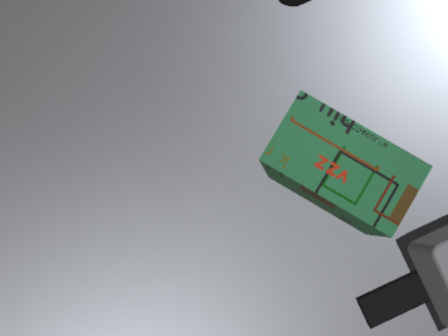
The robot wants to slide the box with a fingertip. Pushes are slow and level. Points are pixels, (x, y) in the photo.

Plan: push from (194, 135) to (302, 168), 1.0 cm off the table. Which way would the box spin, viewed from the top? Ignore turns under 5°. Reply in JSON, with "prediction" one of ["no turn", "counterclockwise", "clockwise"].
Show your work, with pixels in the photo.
In the photo, it goes mostly right.
The center of mass is at (337, 172). Projected to the push's height, it's at (333, 178).
The push's line passes through the center of mass.
Pushing right, through the center of mass, slides it with almost no turn.
Answer: {"prediction": "no turn"}
